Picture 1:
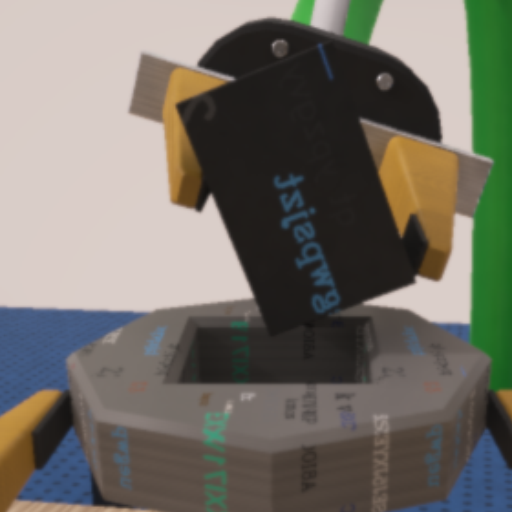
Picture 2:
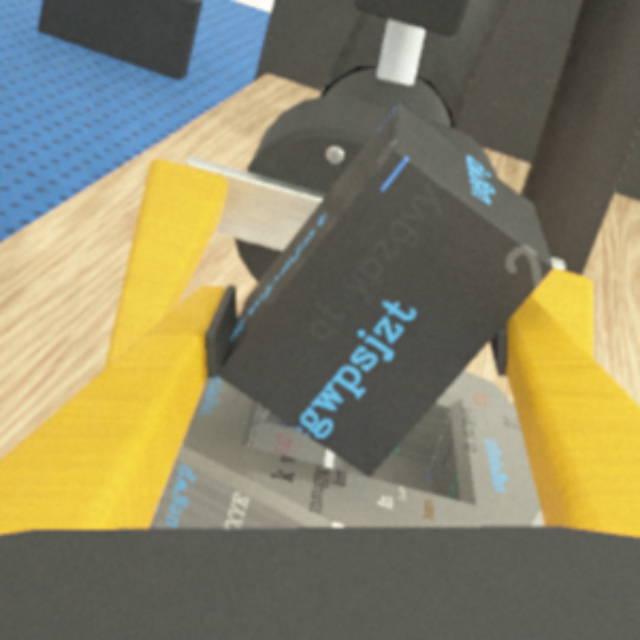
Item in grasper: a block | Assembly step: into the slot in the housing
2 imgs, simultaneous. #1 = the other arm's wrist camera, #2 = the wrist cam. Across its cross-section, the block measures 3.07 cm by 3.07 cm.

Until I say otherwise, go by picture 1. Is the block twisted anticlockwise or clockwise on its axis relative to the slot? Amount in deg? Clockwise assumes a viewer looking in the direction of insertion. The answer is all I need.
0°

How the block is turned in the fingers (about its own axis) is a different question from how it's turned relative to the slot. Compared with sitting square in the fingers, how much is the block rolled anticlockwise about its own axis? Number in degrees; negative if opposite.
-2

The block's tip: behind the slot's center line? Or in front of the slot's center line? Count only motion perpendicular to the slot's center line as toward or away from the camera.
behind

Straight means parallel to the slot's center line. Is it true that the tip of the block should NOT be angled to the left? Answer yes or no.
no

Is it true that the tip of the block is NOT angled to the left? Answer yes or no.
yes

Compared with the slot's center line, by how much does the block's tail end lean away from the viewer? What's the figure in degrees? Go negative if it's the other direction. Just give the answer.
3
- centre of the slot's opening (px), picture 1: [277, 346]
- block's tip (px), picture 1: [340, 292]
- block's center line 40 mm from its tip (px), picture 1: [271, 107]
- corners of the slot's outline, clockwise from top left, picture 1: [196, 318], [363, 318], [374, 379], [174, 379]
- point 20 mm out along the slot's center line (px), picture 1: [276, 250]
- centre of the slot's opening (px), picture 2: [363, 418]
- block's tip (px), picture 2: [302, 383]
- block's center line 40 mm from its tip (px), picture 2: [443, 212]
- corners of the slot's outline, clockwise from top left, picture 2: [277, 352], [453, 399], [464, 496], [254, 441]
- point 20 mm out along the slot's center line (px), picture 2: [393, 323]
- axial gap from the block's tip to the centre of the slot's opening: 8.6 mm
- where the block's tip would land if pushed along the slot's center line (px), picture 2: [290, 425]
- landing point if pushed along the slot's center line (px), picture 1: [340, 330]

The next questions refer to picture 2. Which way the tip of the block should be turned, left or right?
It should be turned to the right.

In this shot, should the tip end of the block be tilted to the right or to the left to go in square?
It should be tilted to the right.
